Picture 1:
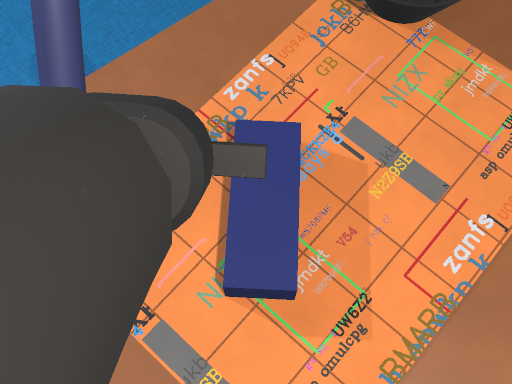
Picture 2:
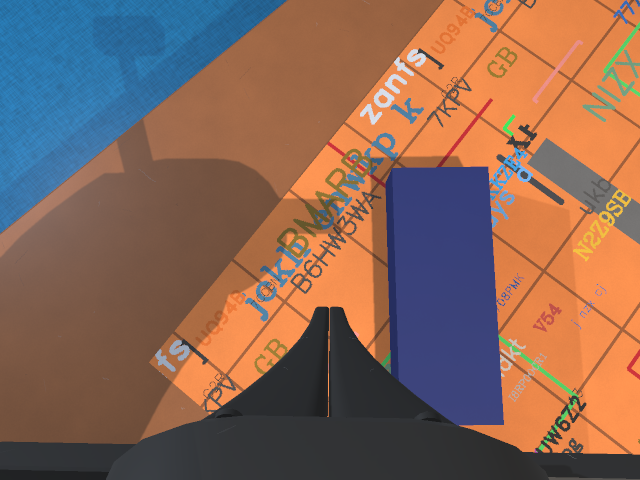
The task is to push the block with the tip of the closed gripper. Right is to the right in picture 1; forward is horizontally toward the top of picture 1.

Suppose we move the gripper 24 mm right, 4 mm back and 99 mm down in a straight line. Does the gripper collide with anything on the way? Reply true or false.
false
